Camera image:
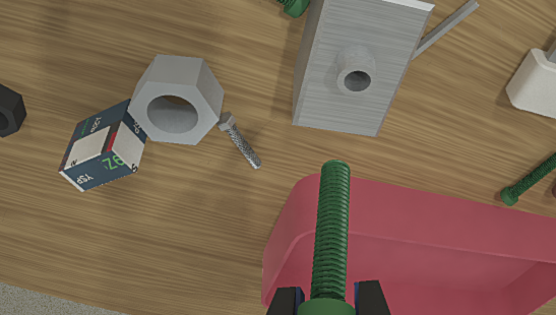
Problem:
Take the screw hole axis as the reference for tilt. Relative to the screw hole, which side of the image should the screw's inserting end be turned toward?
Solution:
Left
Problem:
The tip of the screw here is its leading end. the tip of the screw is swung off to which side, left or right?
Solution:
right
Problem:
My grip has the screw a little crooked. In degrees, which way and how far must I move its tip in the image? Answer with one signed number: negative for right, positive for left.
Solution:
4.3°
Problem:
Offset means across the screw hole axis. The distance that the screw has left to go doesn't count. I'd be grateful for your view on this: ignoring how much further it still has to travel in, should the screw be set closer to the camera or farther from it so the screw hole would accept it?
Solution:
farther
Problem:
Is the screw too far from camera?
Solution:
No
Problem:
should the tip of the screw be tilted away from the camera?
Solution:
no
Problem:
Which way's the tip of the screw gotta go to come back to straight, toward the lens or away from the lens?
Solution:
Toward
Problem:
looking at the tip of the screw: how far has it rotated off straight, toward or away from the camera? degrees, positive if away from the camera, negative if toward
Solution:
+4.8°
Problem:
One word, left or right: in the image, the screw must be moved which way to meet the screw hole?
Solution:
right
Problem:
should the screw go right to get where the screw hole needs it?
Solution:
yes
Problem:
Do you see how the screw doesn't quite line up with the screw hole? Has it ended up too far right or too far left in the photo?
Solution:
It's ended up too far left.
